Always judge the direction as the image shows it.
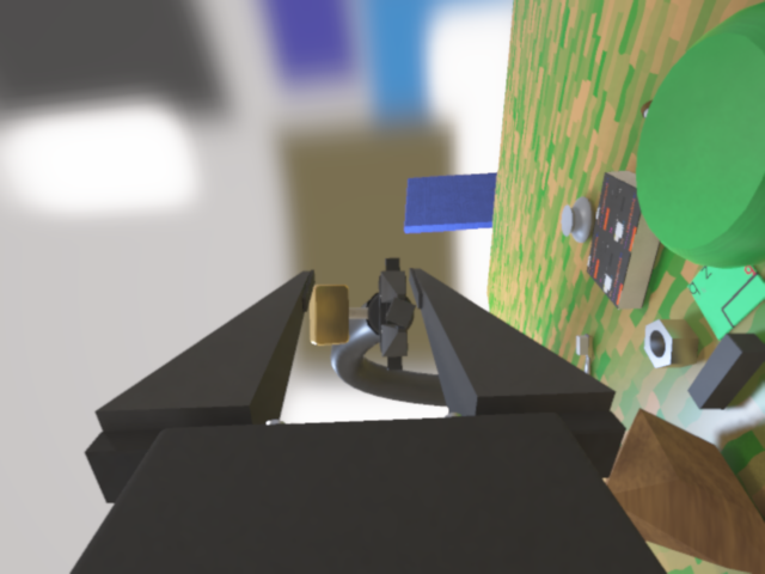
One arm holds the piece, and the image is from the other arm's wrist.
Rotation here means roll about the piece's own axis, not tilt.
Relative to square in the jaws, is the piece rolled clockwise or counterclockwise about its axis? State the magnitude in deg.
23° clockwise
